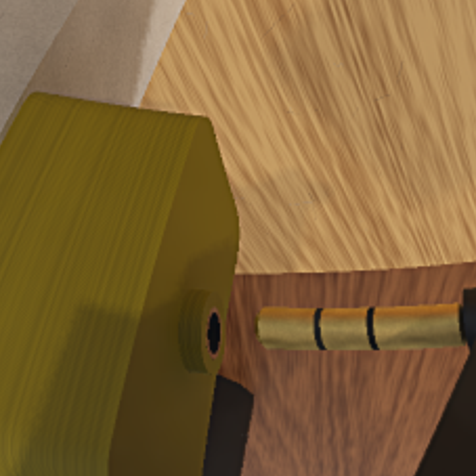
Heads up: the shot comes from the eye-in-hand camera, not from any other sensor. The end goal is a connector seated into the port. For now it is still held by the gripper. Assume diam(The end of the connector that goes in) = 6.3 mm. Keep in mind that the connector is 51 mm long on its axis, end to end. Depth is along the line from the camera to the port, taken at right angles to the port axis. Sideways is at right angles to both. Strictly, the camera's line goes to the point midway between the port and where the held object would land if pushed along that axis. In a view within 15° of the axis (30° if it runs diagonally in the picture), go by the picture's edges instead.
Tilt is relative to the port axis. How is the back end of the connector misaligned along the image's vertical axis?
Tilted up

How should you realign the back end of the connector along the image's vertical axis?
Tilt it down

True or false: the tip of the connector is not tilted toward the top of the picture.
True

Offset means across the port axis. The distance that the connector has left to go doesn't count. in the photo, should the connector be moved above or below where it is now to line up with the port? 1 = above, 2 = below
2

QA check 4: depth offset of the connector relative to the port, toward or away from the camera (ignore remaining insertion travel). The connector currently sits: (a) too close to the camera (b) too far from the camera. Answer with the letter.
a

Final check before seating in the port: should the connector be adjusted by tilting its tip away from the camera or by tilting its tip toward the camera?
It should be adjusted by tilting its tip 8° toward the camera.
